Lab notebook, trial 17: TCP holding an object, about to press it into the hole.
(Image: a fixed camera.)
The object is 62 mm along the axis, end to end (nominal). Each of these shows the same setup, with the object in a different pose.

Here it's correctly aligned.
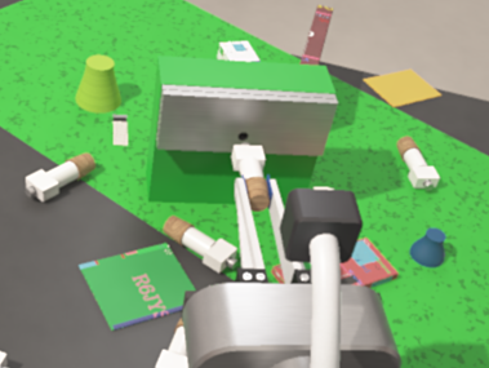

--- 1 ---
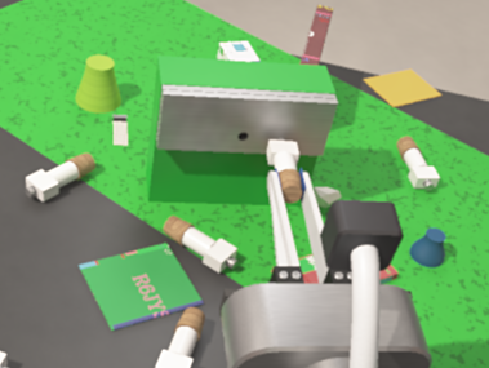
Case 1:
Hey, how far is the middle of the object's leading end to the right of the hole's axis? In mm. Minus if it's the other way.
25.5
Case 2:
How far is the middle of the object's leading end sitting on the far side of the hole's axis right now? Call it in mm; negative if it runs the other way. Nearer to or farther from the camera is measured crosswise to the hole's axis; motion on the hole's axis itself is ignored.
12.5
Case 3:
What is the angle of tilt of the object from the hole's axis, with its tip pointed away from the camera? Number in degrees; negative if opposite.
3
